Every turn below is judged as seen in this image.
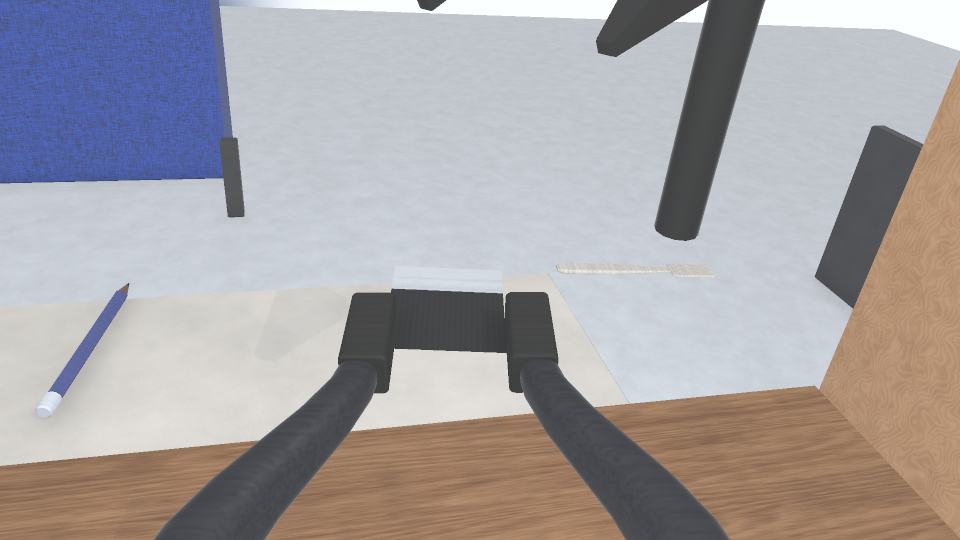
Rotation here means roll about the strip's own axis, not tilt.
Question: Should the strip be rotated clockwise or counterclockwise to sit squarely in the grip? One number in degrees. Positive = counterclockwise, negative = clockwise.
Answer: 3

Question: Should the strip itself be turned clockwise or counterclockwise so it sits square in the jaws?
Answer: Counterclockwise
